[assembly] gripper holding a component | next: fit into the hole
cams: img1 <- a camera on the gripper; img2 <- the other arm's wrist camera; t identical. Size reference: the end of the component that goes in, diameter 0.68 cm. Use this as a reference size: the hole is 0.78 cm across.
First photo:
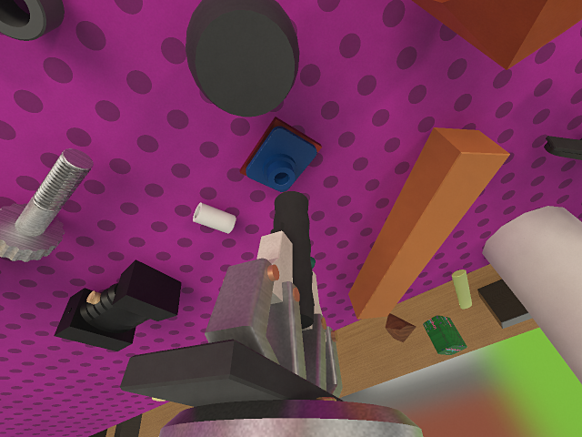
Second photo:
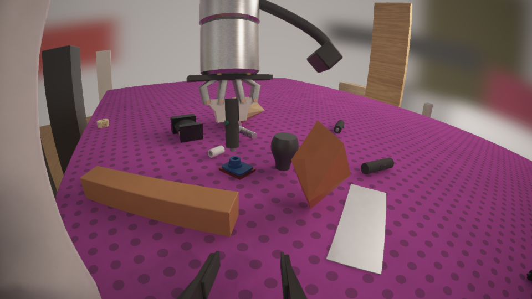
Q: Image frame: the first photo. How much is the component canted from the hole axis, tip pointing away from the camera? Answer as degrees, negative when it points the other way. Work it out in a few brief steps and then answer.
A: If it were straight, the component would be seen about 41° from end-on
It's seen about 44° from end-on
Its back end leans 44 - 41 = 3° farther from the camera, so its tip points closer to the camera
=> -3
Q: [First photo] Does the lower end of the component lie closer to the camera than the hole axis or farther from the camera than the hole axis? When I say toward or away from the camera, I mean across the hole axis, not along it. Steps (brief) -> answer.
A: The first photo: tip at (291, 195), hole at (281, 179)
The second photo: tip at (232, 150), hole at (235, 158)
Let g be the gap along the axis, d the offset away from the first photo's camera, and s the offset to the right in the first photo
s ≈ 2.6 mm
In the first photo it looks 9.2 mm out along the axis: 0.61 g + 0.79 d - 0.01 s = 9.2
In the second photo it looks 9.1 mm out along the axis: 0.9 g - 0.03 d - 0.43 s = 9.1
Solving: g = 11.4 mm, d = 2.8 mm
=> Farther
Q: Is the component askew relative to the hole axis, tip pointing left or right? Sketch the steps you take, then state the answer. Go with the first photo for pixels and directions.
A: Tip at (291, 195)
20 mm back along its center line: (291, 227)
If it were straight, that would be at (299, 224)
The difference has a component of 8.0 px left
At about 2.24 px/mm, that's 8.0 / 2.24 = 3.6 mm
Its back end leans asin(3.6 / 20) = 10° that way, so its tip points right
=> Right
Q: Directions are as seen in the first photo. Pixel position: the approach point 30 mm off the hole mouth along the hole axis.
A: (291, 219)
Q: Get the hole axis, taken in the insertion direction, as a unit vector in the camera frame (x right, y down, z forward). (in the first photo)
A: [-0.17, -0.69, 0.70]
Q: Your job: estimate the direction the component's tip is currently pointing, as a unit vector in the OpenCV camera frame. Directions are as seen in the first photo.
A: [0.00, -0.75, 0.66]
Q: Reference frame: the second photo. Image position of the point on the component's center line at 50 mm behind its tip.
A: (231, 109)
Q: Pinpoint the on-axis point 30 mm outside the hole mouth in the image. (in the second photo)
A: (235, 135)
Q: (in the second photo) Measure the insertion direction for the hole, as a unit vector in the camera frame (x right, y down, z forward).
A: [-0.06, 0.92, 0.40]
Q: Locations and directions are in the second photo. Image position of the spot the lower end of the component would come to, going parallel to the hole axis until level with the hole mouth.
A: (232, 159)
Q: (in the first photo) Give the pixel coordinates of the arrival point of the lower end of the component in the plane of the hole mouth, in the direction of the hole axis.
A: (287, 182)
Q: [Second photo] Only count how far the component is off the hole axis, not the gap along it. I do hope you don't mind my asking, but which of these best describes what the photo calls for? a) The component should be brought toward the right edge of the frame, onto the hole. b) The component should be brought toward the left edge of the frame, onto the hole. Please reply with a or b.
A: a
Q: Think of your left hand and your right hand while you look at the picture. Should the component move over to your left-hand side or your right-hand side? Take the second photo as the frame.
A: It should move over to the right-hand side.
